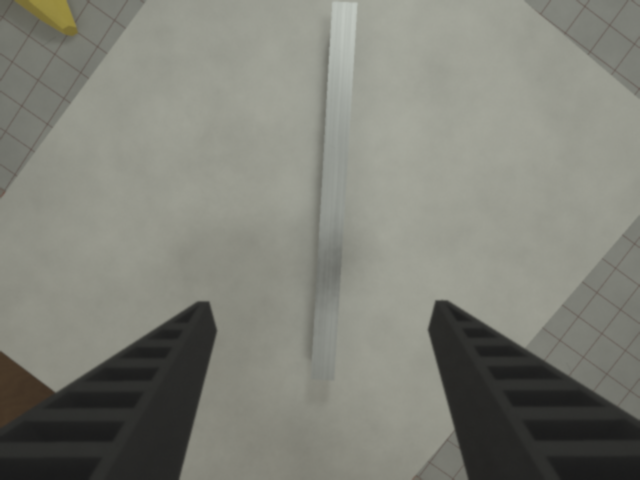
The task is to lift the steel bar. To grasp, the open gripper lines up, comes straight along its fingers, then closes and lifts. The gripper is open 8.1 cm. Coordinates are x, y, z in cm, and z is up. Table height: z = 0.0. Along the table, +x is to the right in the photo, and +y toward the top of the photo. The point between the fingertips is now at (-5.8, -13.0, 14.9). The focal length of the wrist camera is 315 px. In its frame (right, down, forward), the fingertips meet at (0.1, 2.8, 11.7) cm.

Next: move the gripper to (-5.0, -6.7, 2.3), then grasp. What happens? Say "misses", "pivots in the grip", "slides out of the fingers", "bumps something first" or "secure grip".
secure grip
